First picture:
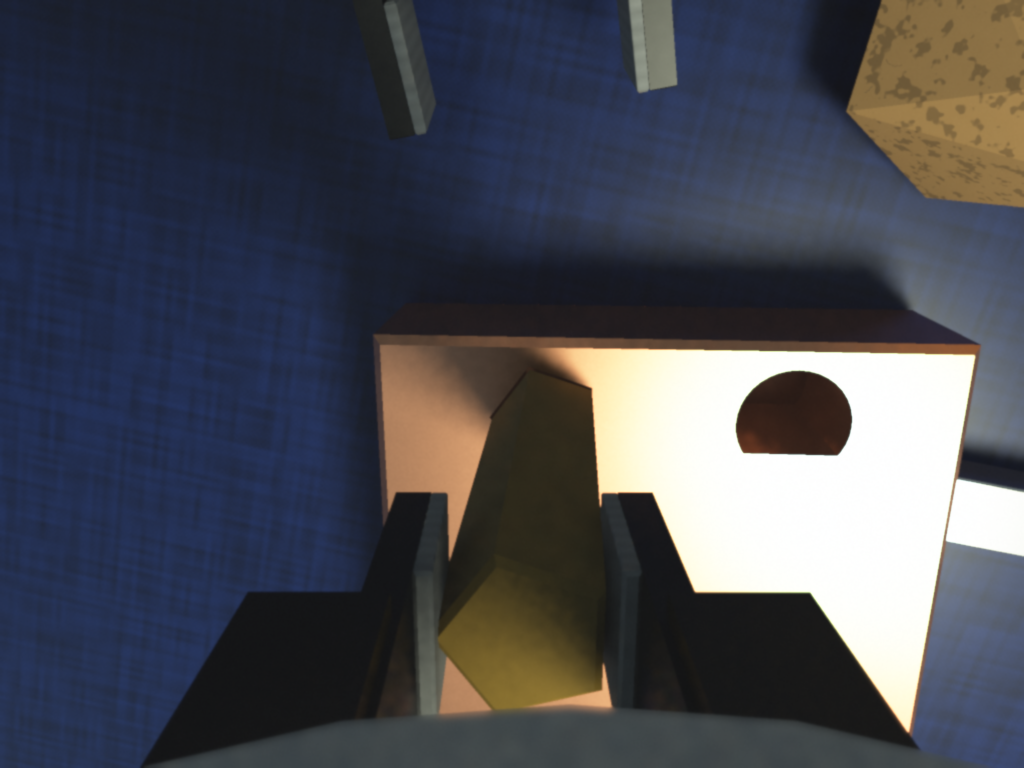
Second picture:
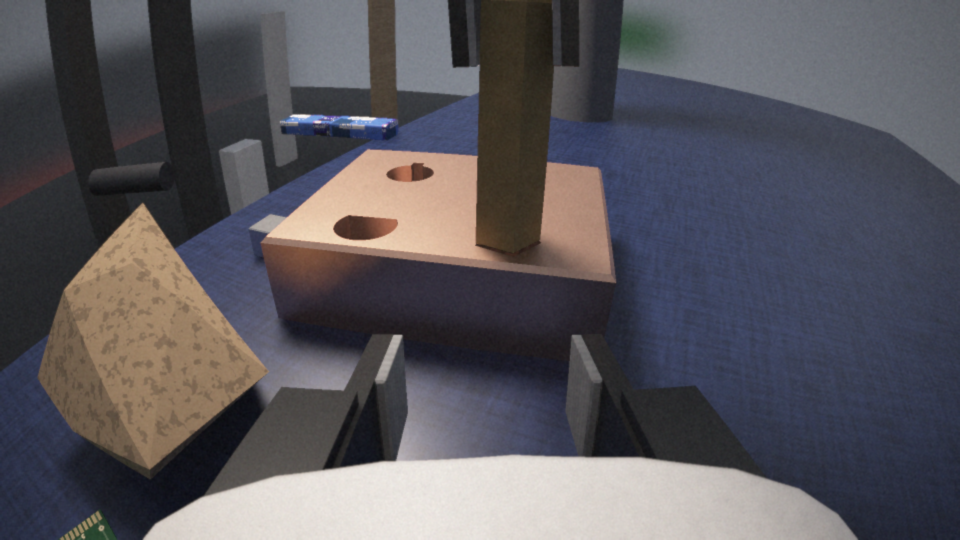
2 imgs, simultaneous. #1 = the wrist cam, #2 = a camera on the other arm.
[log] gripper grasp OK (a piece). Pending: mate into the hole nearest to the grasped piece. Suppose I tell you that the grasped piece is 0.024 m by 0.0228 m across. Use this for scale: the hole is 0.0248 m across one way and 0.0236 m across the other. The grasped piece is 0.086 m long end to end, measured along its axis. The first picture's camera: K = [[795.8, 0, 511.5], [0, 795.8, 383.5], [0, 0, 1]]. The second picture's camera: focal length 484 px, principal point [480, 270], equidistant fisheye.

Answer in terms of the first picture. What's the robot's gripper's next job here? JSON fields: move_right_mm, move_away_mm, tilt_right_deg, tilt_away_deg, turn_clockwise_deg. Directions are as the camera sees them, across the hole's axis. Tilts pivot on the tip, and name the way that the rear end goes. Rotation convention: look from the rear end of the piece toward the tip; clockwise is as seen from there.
{"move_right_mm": -0.2, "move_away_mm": 0.0, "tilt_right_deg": 0, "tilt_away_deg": 0, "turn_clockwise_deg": 0}
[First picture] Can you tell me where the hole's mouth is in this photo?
[545, 418]
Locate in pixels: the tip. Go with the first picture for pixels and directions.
[546, 419]
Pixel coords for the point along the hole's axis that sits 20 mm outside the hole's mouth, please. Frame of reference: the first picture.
[542, 451]
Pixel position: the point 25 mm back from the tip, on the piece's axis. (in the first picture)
[542, 460]
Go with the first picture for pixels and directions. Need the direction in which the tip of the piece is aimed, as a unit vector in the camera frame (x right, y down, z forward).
[0.08, -0.29, 0.95]
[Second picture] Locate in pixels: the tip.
[506, 238]
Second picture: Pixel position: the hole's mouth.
[506, 239]
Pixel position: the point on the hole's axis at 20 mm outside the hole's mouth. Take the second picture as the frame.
[509, 189]
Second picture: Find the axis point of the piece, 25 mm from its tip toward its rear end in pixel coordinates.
[509, 175]
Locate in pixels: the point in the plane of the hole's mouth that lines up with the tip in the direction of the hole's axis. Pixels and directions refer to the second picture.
[506, 238]
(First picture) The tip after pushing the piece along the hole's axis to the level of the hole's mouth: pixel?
[546, 418]
